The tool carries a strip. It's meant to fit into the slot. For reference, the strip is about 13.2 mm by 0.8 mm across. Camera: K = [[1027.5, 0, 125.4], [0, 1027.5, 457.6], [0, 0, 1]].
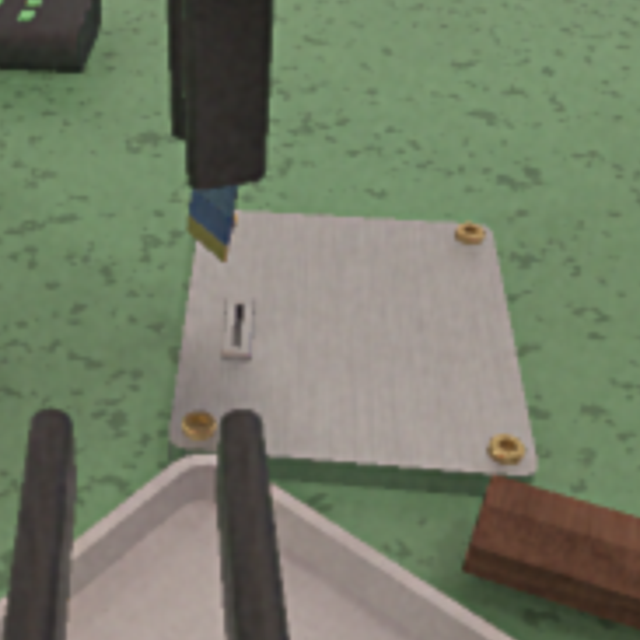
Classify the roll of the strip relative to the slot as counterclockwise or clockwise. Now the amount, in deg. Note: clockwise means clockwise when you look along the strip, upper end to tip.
40° counterclockwise
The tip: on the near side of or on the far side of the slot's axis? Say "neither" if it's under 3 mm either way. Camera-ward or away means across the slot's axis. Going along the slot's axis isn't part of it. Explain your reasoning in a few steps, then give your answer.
Tip at [205, 246], slot at [238, 324]
Gap along the axis ≈ 11.7 mm
Pushed straight in, it lands at [203, 292]
Its miss has a component of 30.1 px to the far side
Scale that way ≈ 2.99 px/mm
Offset = 30.1 / 2.99 = 10.1 mm
Answer: far side
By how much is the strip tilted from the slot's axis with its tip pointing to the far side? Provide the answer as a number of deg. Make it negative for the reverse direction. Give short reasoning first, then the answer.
If it were straight, the strip would be seen about 55° from end-on
It's seen about 57° from end-on
Its upper end leans 57 - 55 = 2° to the far side, so its tip points to the near side
Answer: -2
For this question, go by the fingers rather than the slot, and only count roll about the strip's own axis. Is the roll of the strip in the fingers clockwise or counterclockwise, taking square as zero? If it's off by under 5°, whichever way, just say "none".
counterclockwise
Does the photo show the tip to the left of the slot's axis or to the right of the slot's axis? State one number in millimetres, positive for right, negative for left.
-7.6
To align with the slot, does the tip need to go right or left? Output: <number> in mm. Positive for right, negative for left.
7.6
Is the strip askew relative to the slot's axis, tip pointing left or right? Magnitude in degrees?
5° left
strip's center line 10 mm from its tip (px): [212, 203]
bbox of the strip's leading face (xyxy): [185, 230, 226, 263]
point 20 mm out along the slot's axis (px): [244, 243]
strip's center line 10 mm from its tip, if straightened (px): [207, 204]
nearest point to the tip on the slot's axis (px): [242, 278]
